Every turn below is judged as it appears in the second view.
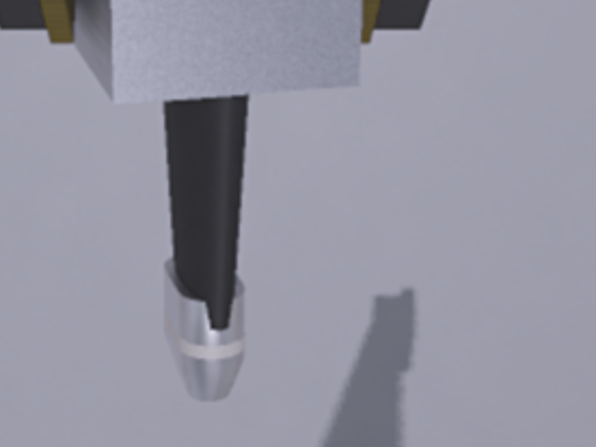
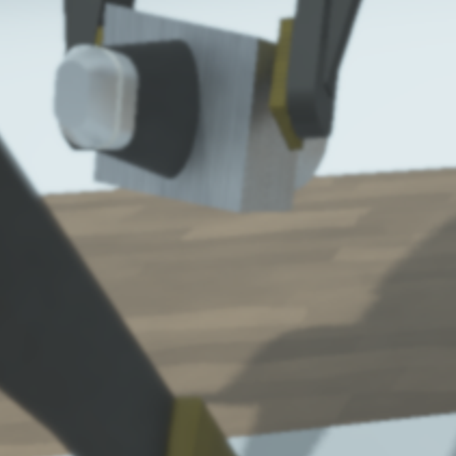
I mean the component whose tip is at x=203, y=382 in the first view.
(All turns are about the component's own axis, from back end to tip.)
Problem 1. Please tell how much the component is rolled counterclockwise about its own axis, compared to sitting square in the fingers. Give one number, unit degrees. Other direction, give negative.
-14
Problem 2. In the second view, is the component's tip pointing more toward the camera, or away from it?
Toward
